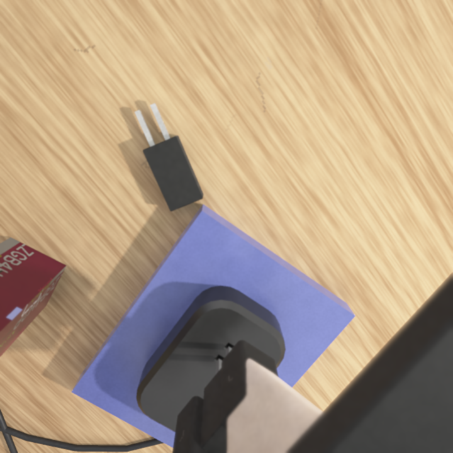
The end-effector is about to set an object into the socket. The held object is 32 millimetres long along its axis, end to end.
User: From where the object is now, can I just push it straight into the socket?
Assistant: Yes. It's lined up and straight, so push it straight in.
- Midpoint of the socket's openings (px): (224, 353)
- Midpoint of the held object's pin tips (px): (224, 355)
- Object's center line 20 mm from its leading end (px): (225, 402)
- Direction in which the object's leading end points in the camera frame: [-0.01, -0.27, 0.96]
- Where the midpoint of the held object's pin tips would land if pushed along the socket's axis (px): (224, 353)
